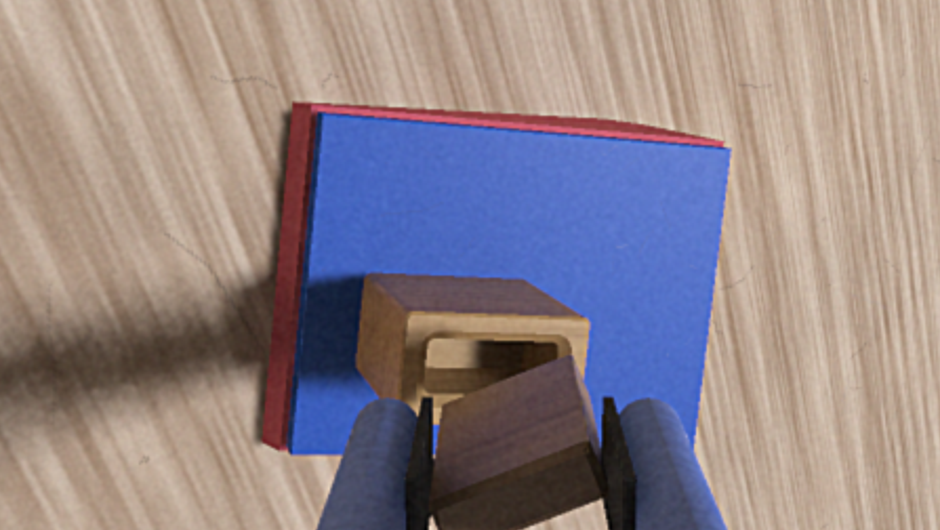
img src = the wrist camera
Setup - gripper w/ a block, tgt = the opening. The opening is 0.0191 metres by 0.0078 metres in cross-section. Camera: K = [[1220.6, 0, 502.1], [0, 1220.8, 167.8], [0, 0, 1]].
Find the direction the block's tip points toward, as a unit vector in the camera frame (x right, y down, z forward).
[0.00, -0.13, 0.99]

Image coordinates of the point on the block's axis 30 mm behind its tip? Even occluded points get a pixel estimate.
[518, 494]

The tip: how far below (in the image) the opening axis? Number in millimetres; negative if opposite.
-0.5

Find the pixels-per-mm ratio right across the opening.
7.0

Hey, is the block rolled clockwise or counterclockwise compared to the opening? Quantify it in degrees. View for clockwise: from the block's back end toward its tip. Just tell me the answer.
Counterclockwise, 29°

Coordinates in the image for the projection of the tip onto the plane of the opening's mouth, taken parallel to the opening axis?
[481, 368]

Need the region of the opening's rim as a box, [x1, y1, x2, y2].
[425, 341, 563, 398]

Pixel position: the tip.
[515, 399]

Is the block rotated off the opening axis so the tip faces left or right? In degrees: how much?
Right, 18°

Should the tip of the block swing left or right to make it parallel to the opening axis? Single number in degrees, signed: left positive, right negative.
18

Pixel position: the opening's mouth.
[495, 370]

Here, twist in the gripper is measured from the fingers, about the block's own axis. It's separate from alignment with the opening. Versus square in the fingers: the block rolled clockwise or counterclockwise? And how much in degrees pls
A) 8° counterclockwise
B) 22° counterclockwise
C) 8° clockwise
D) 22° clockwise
B

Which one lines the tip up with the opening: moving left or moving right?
Right

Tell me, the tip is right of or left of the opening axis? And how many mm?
Left, 1.9 mm

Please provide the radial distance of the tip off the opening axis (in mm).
2.0 mm

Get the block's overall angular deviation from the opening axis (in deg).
18°
